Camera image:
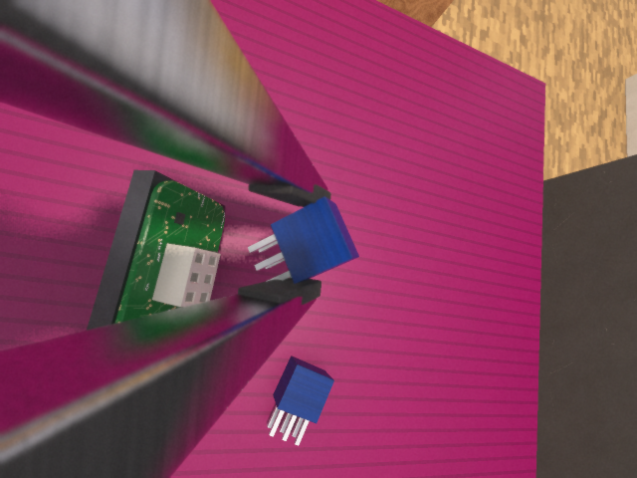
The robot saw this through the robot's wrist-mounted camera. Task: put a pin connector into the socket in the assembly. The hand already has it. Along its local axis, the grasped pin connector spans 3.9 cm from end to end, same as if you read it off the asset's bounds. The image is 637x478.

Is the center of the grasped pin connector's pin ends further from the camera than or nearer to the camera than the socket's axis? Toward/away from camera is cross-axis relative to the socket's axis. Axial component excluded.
Further
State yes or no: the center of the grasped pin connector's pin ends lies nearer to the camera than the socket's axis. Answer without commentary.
No
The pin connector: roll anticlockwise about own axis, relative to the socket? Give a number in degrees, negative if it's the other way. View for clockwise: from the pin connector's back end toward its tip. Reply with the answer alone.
11
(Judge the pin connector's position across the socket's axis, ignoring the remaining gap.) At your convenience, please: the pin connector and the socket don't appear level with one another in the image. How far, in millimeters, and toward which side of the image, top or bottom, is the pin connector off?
Toward the top, 9.2 mm
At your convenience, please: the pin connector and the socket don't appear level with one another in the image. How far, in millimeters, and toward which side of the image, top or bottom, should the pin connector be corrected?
Toward the bottom, 9.2 mm
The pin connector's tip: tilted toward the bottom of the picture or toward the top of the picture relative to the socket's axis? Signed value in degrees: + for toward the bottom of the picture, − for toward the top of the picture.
31
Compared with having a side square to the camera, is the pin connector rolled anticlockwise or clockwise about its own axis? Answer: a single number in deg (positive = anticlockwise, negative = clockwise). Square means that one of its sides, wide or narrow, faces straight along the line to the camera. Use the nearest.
-9
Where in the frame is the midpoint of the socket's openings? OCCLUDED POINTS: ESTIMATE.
(202, 278)
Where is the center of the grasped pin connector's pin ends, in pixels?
(261, 266)
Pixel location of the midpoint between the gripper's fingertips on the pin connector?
(309, 242)
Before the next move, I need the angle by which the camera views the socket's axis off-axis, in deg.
48°
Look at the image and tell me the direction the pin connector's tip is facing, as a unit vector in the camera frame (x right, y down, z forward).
[-0.87, 0.41, 0.26]
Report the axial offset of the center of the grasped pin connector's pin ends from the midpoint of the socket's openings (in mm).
22.3 mm
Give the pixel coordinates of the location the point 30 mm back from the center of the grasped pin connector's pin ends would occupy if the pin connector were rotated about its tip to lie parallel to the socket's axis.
(327, 277)
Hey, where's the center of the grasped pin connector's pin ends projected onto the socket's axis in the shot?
(246, 287)
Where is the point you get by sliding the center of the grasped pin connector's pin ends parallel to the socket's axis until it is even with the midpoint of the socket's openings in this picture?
(219, 260)
